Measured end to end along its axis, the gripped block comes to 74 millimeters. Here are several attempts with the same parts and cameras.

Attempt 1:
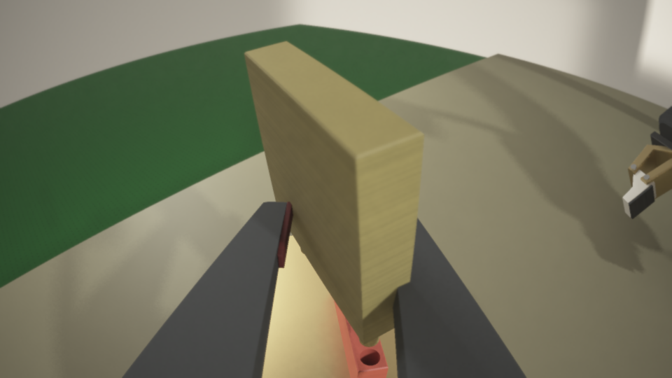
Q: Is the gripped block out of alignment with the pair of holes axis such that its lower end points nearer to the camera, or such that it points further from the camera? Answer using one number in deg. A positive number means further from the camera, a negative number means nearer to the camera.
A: +8
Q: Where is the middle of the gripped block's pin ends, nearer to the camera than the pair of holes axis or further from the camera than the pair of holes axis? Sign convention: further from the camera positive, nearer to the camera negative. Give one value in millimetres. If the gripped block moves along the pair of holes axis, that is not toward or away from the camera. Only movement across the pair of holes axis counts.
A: -0.6
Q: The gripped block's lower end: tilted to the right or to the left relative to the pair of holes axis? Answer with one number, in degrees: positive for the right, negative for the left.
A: +5
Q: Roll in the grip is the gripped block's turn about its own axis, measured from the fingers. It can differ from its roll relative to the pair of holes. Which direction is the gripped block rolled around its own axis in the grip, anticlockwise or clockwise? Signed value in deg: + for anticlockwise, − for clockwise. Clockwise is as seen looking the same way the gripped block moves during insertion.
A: +30
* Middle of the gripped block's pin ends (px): x=336, y=290
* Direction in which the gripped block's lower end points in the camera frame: [0.07, 0.76, 0.65]
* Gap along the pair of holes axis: 8.9 mm

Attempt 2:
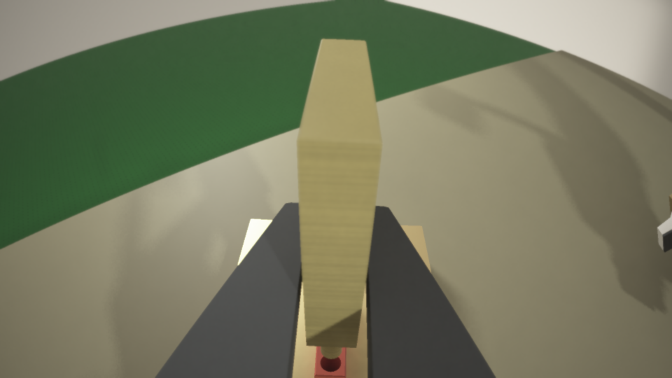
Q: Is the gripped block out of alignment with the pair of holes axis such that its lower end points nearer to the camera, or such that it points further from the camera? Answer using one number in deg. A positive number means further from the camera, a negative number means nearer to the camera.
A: 0
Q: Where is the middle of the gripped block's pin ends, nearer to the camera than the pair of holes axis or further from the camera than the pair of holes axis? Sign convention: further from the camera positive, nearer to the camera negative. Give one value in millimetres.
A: 0.0
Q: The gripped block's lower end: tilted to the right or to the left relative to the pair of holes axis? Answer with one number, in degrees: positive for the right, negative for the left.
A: 0
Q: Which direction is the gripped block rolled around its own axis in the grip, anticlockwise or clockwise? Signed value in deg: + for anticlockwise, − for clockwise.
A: 0
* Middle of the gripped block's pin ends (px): x=333, y=294
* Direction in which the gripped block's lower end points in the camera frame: [-0.03, 0.80, 0.60]
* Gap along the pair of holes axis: 7.9 mm

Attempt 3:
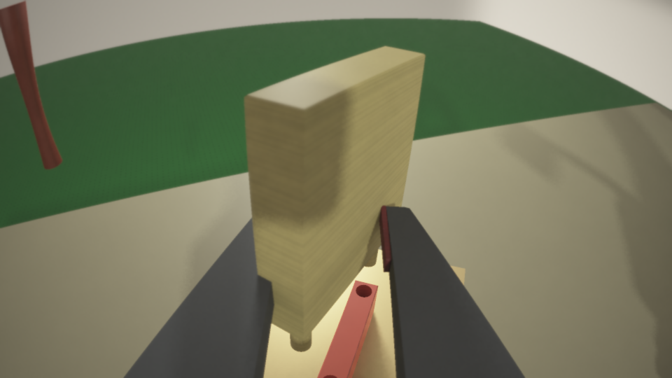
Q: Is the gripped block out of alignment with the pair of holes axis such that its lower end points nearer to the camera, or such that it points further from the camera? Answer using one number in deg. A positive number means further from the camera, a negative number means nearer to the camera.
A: -3
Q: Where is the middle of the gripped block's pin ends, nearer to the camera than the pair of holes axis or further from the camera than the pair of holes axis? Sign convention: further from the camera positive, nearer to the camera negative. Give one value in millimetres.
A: +0.9
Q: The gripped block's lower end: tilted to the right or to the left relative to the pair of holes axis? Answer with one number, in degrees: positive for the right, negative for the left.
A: -1
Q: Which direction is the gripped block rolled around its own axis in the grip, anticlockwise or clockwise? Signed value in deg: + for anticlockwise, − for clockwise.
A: -29
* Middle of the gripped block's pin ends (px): x=337, y=299
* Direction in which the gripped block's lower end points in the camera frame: [-0.05, 0.84, 0.54]
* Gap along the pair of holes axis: 18.4 mm

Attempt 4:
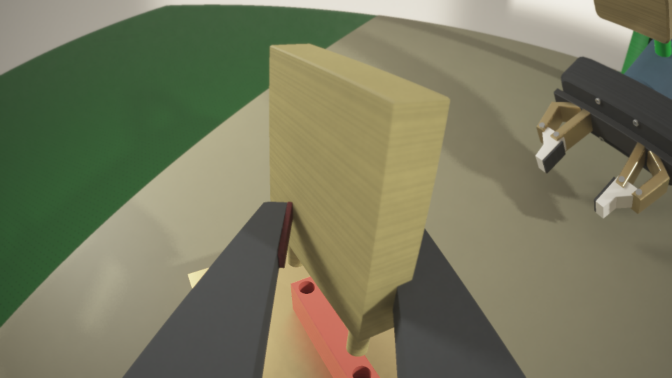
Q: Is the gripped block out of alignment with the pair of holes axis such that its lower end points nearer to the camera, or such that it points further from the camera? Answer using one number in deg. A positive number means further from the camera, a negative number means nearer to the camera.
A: -8
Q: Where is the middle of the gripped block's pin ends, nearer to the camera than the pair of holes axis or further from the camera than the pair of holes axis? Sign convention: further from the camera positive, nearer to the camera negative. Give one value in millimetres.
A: -2.0
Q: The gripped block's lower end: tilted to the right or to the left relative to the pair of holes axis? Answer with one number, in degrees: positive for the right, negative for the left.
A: -2
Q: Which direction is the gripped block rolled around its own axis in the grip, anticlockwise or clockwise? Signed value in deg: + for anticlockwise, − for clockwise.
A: +30
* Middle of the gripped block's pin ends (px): x=323, y=301
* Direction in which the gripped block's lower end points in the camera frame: [-0.07, 0.87, 0.49]
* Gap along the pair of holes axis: 18.9 mm

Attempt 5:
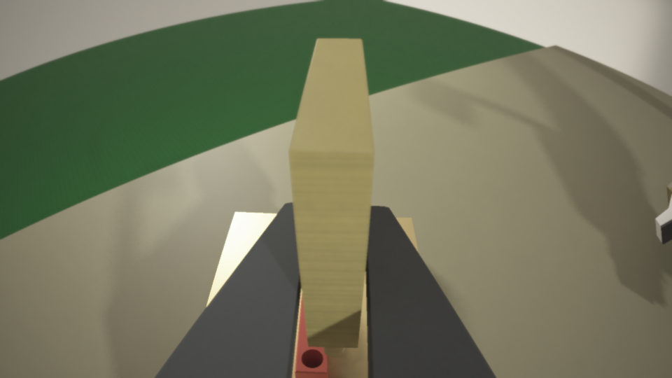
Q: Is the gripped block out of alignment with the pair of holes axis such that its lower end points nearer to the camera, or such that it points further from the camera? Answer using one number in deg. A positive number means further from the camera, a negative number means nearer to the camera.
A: +2
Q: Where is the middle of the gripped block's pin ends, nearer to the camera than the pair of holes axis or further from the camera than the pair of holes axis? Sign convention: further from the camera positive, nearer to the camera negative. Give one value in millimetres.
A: +2.9
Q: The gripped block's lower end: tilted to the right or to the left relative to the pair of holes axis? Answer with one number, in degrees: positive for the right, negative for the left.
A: +2
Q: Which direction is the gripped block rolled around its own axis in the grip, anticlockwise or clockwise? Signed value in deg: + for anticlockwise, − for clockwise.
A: 0
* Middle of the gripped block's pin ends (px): x=336, y=293
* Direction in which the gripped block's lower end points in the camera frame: [0.00, 0.78, 0.62]
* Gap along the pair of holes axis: 1.2 mm

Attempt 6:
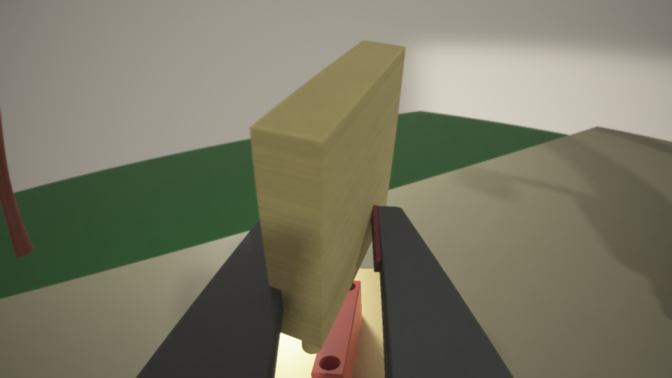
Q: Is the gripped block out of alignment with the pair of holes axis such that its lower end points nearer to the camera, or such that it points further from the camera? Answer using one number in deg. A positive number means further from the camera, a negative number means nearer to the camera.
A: +18
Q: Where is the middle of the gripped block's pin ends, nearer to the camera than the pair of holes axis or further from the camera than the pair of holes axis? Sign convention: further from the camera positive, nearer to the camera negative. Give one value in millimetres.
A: 0.0
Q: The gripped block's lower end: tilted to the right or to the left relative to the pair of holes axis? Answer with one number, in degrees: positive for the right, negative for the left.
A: -4
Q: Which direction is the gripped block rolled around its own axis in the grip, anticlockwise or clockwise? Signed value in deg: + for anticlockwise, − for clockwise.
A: -20
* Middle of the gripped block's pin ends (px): x=337, y=295
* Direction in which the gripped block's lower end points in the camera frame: [-0.03, 0.80, 0.60]
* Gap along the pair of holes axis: 10.6 mm

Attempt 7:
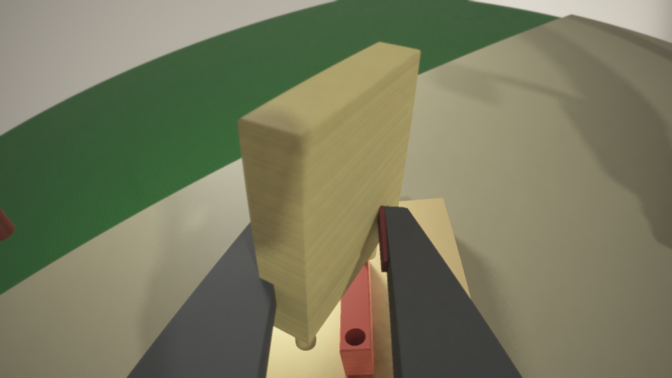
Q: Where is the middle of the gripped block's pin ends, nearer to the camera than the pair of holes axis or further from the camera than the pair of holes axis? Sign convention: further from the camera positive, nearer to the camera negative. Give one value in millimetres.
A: -5.3
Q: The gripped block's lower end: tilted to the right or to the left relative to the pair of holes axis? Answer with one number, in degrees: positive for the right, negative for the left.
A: -9
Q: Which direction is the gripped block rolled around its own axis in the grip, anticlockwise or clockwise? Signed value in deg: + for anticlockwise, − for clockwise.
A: -27
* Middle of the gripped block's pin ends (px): x=339, y=295
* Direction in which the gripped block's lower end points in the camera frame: [-0.03, 0.80, 0.60]
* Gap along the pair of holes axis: 2.1 mm

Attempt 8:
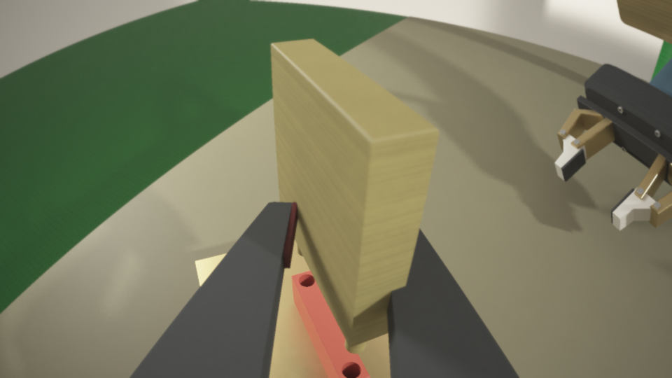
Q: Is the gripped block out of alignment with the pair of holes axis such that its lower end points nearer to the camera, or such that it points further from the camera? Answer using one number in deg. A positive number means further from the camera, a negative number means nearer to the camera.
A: -1
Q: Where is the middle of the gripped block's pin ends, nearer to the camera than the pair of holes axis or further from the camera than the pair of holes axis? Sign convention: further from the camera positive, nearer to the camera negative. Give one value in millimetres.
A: 0.0
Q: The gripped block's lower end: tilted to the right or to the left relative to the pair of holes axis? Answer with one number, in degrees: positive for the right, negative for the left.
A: 0
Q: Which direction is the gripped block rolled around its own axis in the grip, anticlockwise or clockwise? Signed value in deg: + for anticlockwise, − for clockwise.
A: +25
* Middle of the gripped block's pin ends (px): x=327, y=294
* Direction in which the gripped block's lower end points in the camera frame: [-0.03, 0.80, 0.60]
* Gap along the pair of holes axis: 16.9 mm
